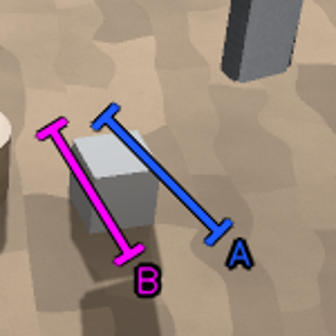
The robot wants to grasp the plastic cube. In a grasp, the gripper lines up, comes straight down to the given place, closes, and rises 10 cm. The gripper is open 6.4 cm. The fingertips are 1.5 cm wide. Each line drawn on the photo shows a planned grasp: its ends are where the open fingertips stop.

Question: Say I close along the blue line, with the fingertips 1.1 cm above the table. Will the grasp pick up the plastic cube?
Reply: Yes
